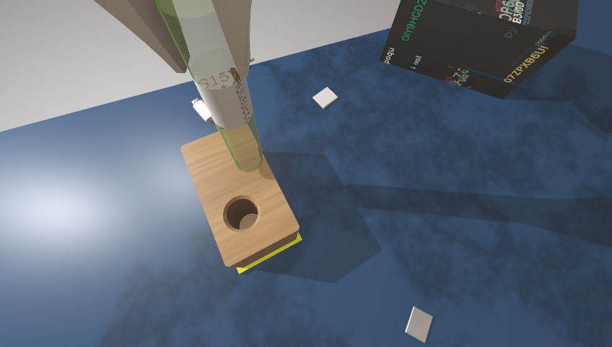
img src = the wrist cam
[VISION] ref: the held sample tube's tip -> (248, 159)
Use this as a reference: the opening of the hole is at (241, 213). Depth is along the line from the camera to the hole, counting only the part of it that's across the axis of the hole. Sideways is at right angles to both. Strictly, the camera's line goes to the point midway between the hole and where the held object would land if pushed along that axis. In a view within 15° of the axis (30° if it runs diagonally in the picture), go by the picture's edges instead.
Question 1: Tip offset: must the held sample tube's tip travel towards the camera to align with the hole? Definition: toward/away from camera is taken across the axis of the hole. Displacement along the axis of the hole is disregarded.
Yes
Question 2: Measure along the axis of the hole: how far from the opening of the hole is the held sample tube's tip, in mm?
Hard to tell at this size: about 0 to 19 mm. A closer look would help.
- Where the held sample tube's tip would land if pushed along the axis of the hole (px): (250, 164)
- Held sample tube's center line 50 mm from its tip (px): (235, 120)
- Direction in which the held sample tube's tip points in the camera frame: [-0.05, 0.39, 0.92]
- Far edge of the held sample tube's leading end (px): (243, 148)
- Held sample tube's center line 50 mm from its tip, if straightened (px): (235, 120)
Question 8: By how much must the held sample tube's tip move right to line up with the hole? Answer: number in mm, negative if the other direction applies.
-20.5
